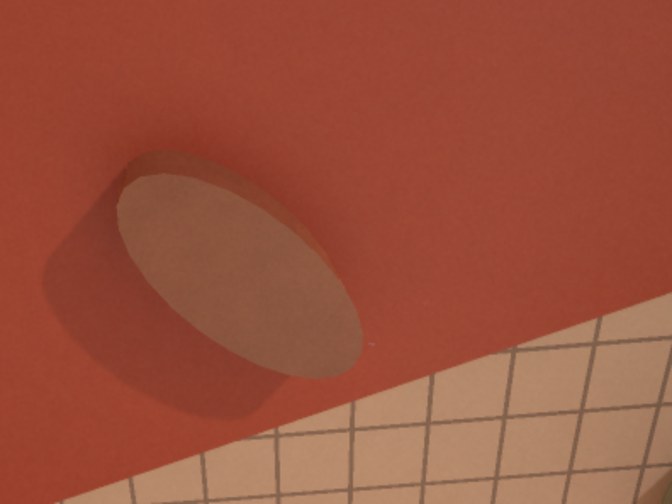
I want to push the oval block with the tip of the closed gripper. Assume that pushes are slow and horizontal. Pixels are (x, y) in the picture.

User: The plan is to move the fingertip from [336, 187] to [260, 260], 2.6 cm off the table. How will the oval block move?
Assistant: It slides along with almost no turn.
